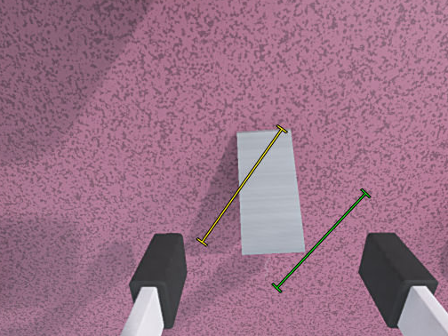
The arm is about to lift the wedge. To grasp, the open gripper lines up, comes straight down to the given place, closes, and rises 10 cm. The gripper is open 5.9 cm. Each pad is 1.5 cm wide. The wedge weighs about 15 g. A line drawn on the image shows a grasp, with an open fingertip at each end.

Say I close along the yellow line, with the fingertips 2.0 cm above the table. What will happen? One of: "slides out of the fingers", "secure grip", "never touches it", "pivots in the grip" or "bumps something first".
slides out of the fingers
